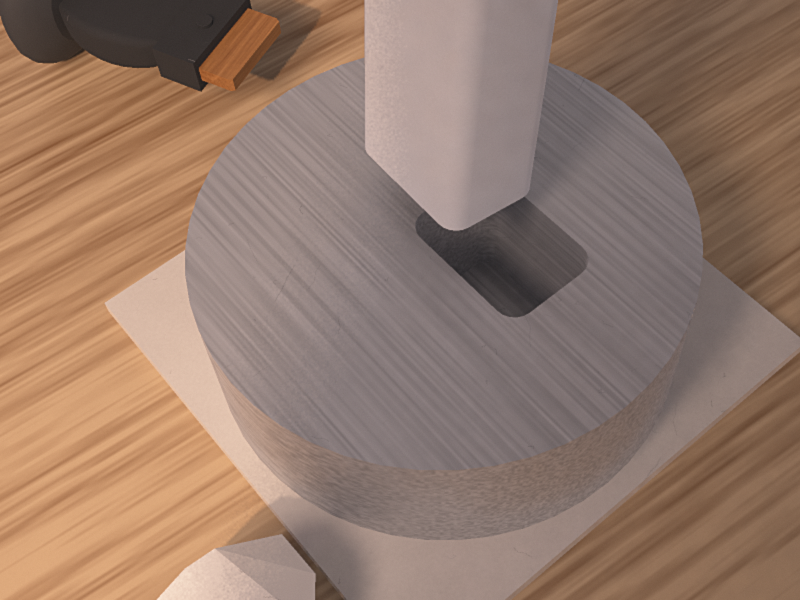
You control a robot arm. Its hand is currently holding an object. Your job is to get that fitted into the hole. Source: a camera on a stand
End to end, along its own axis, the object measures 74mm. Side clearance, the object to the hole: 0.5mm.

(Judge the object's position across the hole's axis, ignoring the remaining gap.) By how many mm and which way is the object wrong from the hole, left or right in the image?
11.0 mm left
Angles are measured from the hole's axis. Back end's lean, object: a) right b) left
a
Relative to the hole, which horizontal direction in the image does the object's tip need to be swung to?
Right
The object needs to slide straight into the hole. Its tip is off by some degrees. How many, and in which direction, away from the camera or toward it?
7 degrees, toward the camera.
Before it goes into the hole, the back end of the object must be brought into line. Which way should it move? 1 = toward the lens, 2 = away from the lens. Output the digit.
1
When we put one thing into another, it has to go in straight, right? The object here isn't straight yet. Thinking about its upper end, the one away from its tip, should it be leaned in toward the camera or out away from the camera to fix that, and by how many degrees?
In toward the camera, 7 degrees.
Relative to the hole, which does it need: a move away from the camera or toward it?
toward
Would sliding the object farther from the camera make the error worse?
Yes
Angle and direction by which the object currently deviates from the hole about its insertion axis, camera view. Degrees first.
3° clockwise
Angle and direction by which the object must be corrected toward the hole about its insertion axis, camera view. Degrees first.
3° counterclockwise
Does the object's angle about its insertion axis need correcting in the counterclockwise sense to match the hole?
Yes.
